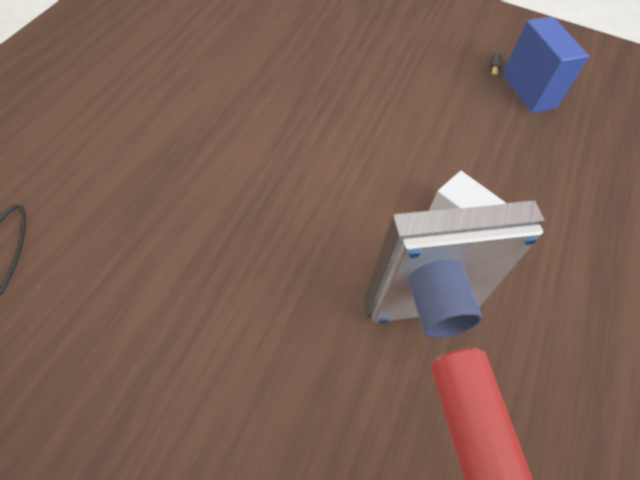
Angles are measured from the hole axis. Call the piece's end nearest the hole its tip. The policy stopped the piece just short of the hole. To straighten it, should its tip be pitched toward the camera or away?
Its tip should be pitched toward the camera.

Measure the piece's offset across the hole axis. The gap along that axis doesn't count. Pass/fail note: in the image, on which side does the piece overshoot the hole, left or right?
Left
